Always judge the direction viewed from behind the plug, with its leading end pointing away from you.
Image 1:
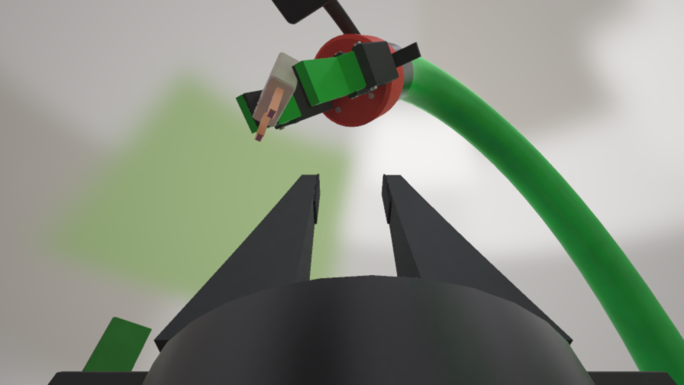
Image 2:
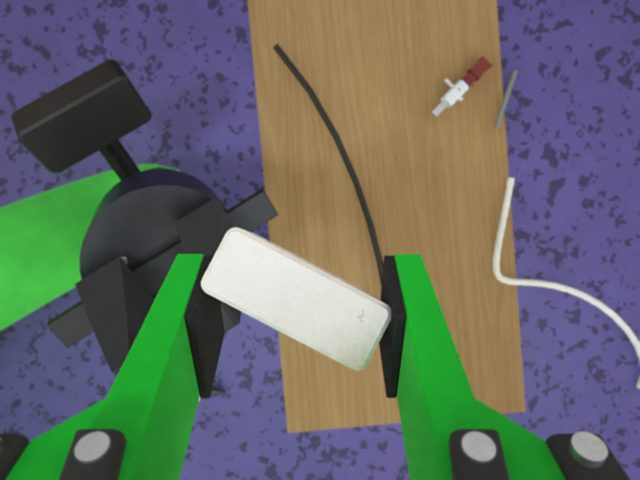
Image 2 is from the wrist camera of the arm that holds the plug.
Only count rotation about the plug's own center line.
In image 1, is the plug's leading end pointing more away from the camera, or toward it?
toward

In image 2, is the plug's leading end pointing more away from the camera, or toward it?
away

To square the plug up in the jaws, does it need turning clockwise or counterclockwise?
counterclockwise

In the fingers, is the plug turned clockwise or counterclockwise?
clockwise
